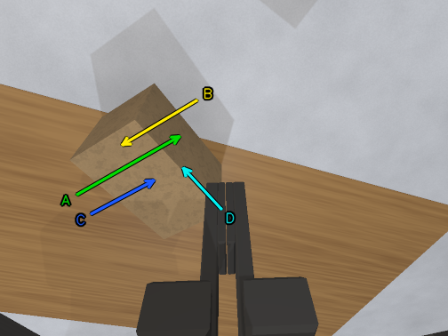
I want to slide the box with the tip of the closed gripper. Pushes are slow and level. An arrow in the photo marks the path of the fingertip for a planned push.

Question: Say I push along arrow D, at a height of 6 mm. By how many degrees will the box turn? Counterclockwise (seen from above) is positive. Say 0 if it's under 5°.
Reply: 0
